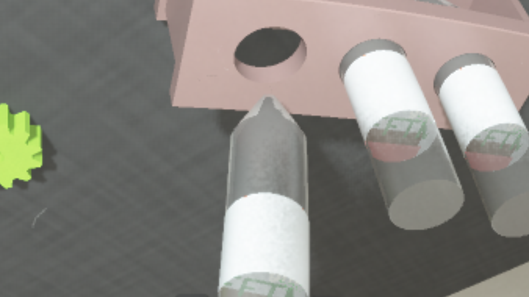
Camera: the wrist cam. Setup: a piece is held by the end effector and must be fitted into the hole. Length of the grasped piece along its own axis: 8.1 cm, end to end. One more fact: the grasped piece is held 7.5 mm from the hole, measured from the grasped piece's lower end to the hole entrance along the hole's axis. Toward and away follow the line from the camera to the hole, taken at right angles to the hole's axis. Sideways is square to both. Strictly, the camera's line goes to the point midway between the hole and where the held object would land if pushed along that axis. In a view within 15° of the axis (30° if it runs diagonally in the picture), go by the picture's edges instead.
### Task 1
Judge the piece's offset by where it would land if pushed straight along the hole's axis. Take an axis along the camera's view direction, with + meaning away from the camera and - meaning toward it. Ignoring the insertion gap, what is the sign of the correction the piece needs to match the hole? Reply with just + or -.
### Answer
-
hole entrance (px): (270, 55)
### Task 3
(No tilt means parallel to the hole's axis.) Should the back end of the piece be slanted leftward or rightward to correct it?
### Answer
It should be slanted rightward.
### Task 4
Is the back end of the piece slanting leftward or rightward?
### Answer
It slants leftward.
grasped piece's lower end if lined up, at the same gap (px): (277, 76)
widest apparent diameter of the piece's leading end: 18 px
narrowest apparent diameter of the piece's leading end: 14 px
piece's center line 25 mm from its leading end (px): (268, 171)
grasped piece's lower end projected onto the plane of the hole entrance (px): (262, 80)
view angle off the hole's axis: 42.4°
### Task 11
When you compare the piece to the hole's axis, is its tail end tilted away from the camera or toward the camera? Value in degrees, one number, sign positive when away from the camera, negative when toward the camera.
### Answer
-8.3
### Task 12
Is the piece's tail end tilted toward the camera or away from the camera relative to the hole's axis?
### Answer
toward
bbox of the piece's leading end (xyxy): [259, 94, 277, 108]
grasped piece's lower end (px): (268, 101)
